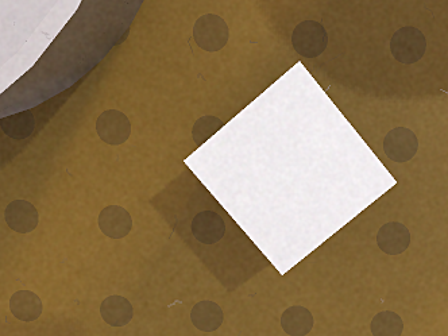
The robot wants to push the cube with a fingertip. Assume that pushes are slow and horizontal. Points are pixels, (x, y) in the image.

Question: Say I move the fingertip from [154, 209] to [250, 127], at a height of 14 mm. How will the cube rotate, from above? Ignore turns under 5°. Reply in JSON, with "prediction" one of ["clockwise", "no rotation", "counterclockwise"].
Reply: {"prediction": "clockwise"}
